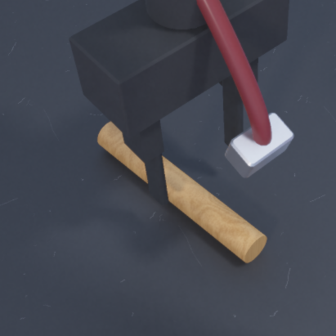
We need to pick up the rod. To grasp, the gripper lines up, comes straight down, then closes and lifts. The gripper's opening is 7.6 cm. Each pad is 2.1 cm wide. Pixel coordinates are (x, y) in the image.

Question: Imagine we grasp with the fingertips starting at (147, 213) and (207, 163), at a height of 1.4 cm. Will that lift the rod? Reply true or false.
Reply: true
